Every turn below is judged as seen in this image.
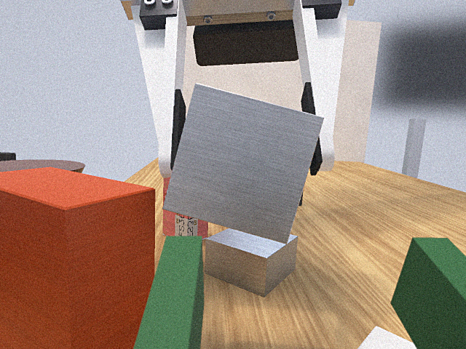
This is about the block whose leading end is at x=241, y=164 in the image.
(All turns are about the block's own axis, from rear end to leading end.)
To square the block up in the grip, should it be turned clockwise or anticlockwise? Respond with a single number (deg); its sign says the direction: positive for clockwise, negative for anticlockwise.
-18
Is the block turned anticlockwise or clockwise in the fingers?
clockwise
